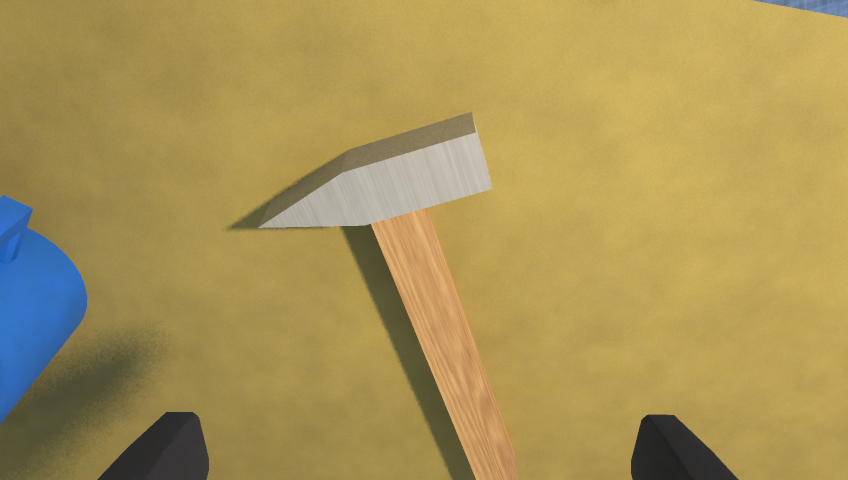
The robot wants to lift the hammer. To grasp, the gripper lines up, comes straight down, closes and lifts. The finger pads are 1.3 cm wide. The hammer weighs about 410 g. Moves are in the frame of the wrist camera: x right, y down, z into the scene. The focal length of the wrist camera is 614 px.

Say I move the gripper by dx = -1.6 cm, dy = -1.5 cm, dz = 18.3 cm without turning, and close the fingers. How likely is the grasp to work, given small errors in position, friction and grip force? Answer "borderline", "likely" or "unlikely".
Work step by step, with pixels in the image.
Open fingertips: (309, 279) and (465, 280)
Their height above the table: 0.8 cm
Way in: clear.
The fingers overlap it by 1.0 cm from their tips.
Width at the pads: 2.3 cm
Once gripped, the pads press on it head-on.
Weight: about 410 g
Center of mass: (399, 200), 4.4 cm horizontally from the middle of where it's gripped
The pads can hold that.
Answer: likely
